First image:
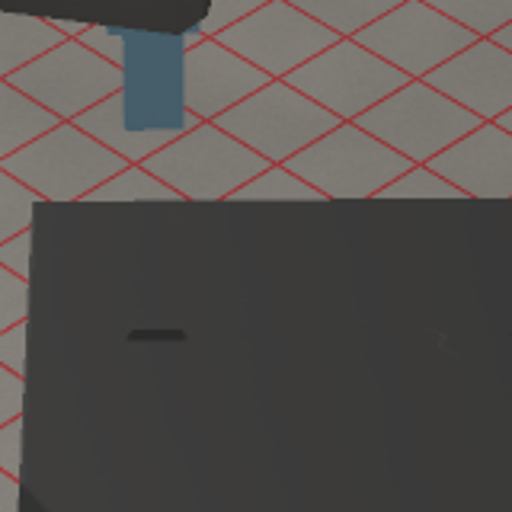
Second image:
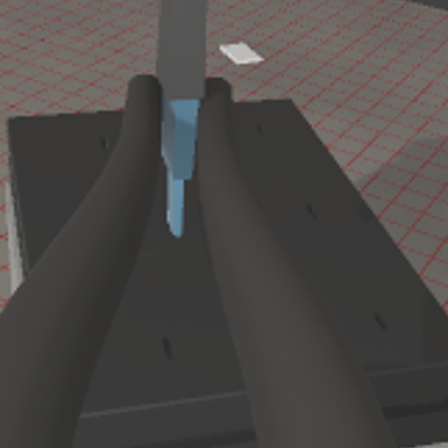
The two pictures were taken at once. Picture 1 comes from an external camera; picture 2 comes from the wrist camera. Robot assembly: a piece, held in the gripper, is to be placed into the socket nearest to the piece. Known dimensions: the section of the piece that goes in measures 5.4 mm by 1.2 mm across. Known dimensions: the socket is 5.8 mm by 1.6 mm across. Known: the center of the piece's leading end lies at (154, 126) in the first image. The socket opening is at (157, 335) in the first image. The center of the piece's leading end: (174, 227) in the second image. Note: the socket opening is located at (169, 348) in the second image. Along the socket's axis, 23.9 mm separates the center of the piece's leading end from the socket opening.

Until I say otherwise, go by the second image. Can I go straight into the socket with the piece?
Yes. It's lined up and straight, so push it straight in.
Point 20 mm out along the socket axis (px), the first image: (155, 162)
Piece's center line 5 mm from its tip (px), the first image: (153, 80)
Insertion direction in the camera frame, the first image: [0.04, 0.69, 0.72]
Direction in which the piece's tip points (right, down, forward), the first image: [0.03, 0.69, 0.72]
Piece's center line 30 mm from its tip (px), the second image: (181, 45)
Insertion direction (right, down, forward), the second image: [-0.05, 0.88, 0.47]
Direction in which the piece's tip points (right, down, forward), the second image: [-0.05, 0.88, 0.47]
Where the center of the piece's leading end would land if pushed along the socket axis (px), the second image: (169, 348)
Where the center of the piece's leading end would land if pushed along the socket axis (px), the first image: (156, 335)
